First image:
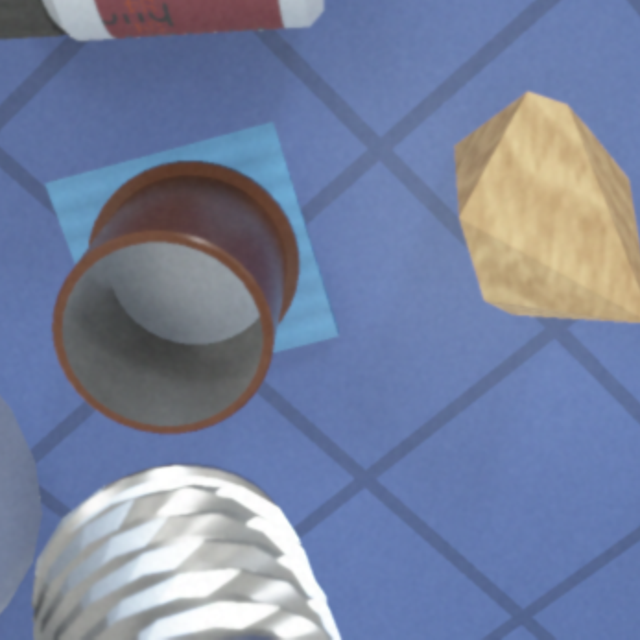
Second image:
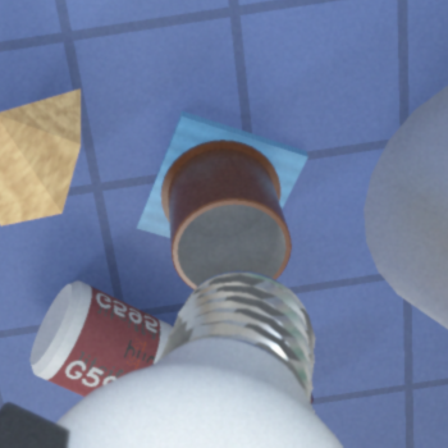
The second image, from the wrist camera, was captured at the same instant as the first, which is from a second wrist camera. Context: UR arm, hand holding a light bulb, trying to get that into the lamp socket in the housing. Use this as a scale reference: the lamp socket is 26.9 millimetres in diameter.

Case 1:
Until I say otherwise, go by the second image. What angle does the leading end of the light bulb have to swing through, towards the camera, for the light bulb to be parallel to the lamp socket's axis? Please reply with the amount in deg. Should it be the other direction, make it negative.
+14

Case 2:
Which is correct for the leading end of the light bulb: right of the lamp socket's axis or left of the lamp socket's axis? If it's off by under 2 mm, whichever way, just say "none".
none

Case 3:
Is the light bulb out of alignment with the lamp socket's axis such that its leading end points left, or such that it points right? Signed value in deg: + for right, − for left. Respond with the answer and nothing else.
+12

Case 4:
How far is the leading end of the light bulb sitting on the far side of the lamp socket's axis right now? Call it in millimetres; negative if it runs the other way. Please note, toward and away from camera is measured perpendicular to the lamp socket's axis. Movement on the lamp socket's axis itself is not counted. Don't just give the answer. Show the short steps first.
The second image: leading end at (245, 330), lamp socket at (231, 251)
The first image: leading end at (167, 573), lamp socket at (162, 336)
Let g be the gap along the axis, d the offset away from the second image's camera, and s the offset to the right in the second image
s ≈ -0.2 mm
In the second image it looks 15.0 mm out along the axis: 0.58 g + 0.82 d = 15.0
In the first image it looks 9.5 mm across the axis (right is positive): -0.94 d - 0.33 s = 9.5
Solving: g = 40.1 mm, d = -10.0 mm
Answer: -10.0
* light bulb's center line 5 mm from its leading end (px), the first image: (174, 606)
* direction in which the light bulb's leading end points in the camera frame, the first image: [-0.31, -0.28, 0.91]
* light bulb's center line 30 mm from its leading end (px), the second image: (222, 431)
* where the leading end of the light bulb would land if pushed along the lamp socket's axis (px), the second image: (224, 217)
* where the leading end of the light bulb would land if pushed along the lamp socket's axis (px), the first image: (219, 381)

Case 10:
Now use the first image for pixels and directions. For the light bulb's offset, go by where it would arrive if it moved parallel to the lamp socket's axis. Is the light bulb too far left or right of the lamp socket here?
right

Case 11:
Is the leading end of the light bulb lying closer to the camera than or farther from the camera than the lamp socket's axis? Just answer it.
farther
